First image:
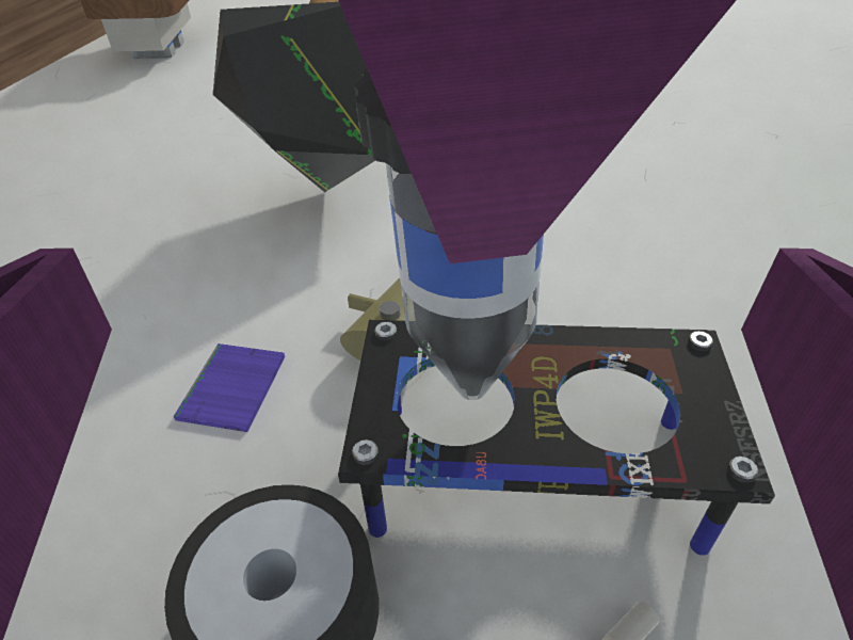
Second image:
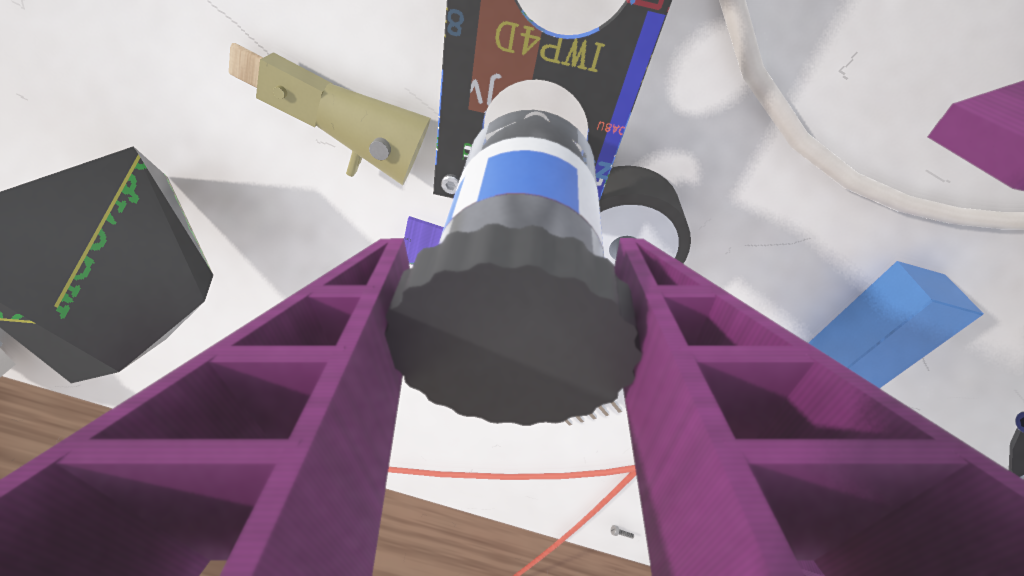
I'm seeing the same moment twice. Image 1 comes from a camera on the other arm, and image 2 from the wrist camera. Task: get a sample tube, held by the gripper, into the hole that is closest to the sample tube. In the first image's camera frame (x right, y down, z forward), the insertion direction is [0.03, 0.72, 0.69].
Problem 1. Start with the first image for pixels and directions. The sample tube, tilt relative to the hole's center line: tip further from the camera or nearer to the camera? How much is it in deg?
1 deg further
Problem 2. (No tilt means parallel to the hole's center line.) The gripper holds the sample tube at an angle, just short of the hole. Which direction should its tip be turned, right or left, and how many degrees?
Left, 2 degrees
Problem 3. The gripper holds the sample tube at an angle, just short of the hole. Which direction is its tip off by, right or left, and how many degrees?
Right, 2 degrees
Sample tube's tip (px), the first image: (472, 388)
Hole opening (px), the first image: (455, 396)
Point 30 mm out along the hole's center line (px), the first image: (455, 306)
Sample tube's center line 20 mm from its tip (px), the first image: (471, 331)
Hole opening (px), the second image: (534, 135)
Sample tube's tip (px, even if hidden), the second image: (535, 124)
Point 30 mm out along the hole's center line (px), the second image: (526, 189)
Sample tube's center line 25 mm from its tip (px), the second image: (530, 172)
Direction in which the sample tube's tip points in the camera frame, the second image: [0.09, -0.69, 0.72]
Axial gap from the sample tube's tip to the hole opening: 2.8 mm
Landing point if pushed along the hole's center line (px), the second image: (536, 120)
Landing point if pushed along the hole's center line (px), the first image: (472, 396)
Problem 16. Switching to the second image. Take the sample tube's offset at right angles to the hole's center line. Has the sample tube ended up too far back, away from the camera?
No
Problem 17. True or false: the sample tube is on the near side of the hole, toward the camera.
True
